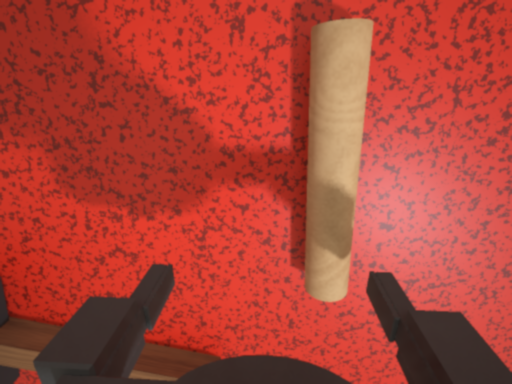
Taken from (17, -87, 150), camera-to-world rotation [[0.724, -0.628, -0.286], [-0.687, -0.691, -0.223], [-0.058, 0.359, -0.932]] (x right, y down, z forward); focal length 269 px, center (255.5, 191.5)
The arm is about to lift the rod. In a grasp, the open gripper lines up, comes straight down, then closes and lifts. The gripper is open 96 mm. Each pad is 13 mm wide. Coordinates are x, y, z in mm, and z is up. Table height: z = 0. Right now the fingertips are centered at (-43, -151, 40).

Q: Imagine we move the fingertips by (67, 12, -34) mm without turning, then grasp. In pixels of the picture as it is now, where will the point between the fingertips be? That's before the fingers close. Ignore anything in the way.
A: (346, 154)

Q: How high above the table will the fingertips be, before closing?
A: 7 mm

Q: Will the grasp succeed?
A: Yes.
